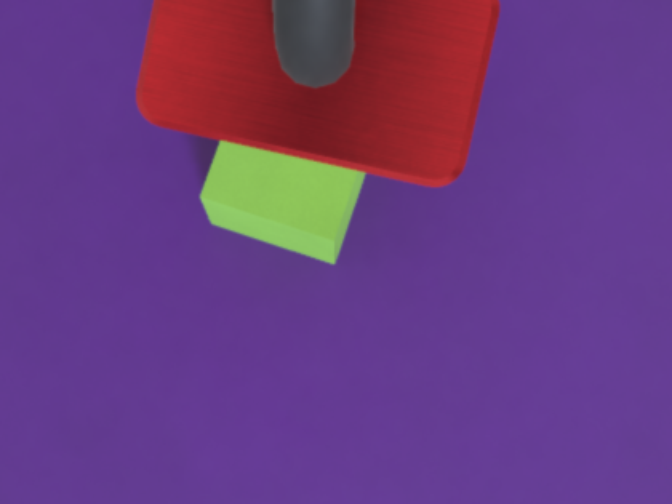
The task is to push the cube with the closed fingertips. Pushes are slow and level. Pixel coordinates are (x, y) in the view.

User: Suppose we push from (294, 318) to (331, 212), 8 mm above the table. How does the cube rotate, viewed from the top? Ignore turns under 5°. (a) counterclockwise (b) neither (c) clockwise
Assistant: a
